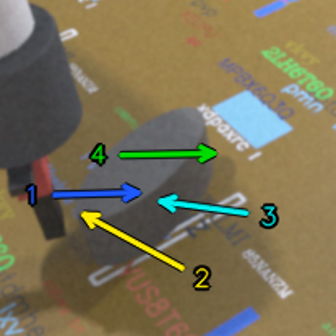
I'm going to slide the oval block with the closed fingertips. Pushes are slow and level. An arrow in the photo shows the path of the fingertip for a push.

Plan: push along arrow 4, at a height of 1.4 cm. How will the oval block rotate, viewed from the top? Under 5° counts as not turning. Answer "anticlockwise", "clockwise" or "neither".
clockwise

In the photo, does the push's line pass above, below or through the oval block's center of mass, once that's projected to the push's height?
Above it

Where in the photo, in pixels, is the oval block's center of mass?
(149, 183)

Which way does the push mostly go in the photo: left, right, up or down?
right

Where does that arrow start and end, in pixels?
From (121, 155) to (213, 153)
